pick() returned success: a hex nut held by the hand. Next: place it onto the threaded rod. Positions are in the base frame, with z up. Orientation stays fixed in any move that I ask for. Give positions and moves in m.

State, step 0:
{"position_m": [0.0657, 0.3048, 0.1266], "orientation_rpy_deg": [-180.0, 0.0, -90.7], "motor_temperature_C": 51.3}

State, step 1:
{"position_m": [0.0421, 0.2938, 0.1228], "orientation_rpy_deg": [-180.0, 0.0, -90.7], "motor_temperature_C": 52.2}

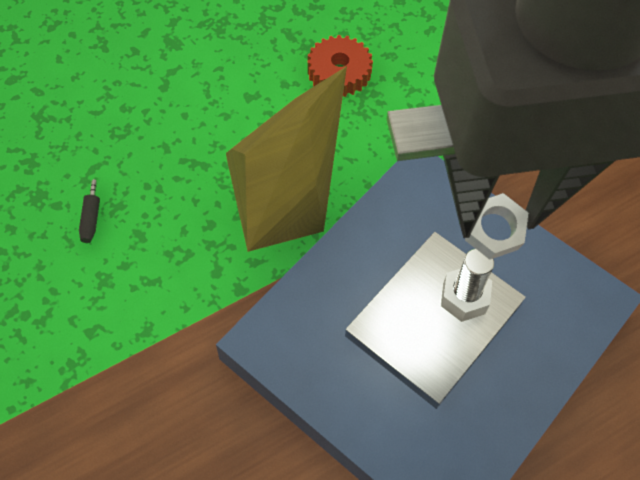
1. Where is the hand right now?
[0.0421, 0.2938, 0.1228]
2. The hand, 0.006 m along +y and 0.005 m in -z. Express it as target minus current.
[0.0000, 0.0060, -0.0050]
